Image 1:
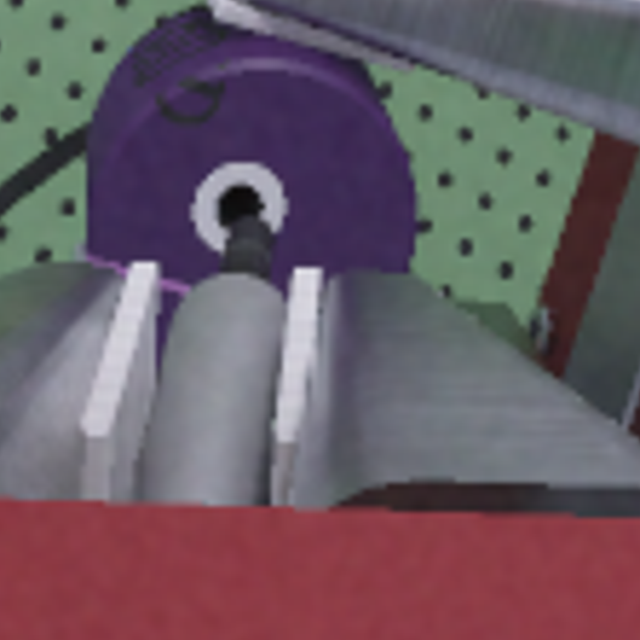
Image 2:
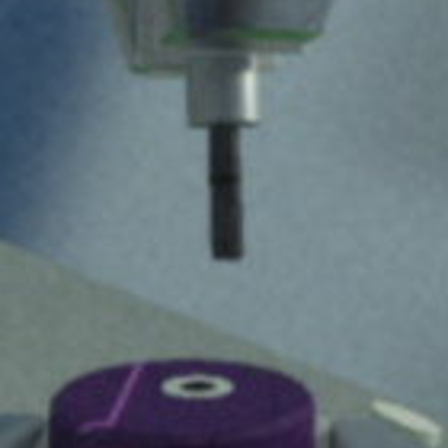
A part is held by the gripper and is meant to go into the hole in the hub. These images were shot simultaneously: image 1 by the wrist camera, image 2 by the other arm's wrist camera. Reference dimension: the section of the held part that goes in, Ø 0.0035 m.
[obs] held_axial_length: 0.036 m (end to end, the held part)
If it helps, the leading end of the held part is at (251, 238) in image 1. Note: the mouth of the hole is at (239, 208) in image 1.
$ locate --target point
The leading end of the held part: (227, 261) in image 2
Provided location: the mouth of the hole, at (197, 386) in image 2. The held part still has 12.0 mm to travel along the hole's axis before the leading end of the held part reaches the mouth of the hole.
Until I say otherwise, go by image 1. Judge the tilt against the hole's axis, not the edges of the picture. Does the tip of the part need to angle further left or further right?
Further left
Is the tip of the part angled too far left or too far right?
Too far right
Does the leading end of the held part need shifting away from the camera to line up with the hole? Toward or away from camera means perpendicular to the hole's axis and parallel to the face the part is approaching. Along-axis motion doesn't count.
Yes
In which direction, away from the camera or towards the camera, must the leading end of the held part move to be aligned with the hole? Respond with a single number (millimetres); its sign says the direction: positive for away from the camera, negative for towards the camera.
3
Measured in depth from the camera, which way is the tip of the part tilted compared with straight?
Away from the camera
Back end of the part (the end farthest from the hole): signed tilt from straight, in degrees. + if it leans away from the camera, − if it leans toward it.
-2°
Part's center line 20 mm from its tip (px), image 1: (224, 388)
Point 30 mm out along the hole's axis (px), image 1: (279, 420)
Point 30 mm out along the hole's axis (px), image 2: (203, 85)
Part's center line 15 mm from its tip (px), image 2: (223, 115)
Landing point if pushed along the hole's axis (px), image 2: (225, 383)
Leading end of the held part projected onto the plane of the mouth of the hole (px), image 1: (237, 168)
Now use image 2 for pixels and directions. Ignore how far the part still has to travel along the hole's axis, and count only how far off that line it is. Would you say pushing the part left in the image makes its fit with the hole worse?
No
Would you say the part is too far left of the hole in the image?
No
